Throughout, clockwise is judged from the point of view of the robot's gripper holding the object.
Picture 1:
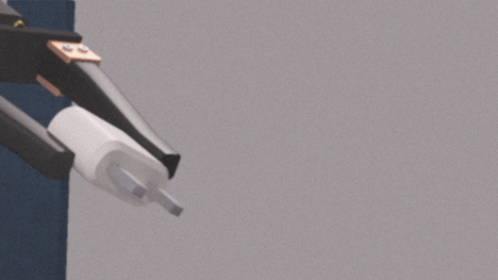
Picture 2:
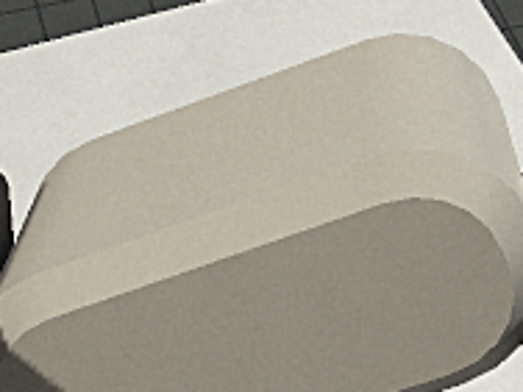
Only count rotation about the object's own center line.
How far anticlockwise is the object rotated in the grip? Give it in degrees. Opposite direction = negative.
21
